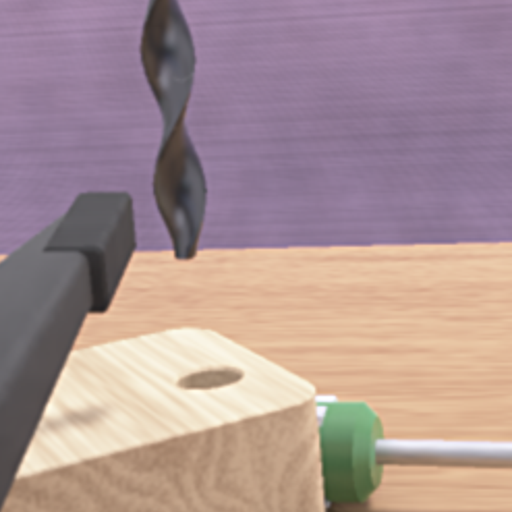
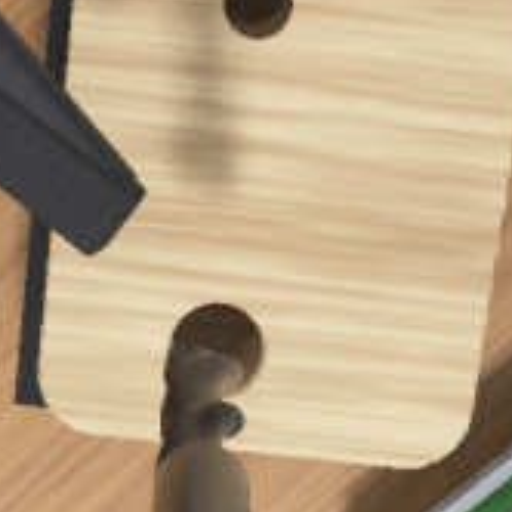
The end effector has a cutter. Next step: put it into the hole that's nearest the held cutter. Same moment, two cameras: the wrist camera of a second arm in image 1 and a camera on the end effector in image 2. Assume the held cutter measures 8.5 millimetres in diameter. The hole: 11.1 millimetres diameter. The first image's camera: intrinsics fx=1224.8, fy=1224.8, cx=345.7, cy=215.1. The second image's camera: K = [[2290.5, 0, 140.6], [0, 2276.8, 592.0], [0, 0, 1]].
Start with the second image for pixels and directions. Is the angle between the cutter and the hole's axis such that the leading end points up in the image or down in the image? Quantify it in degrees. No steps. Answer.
0 degrees
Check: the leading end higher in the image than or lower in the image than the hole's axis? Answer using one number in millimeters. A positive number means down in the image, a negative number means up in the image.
-3.0
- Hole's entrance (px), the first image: (208, 377)
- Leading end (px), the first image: (185, 254)
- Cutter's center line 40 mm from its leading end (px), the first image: (163, 2)
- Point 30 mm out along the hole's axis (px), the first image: (192, 201)
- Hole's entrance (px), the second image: (216, 349)
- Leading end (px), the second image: (203, 365)
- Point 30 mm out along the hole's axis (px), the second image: (220, 410)
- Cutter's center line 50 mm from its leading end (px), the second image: (201, 490)
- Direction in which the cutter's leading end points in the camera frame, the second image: [0.03, -0.32, 0.95]
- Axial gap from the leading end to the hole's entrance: 22.1 mm
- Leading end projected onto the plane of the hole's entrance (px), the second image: (201, 324)
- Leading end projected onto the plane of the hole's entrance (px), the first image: (198, 384)
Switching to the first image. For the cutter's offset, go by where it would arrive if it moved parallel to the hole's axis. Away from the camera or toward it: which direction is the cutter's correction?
Away from the camera.
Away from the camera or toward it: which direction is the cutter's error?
Toward the camera.
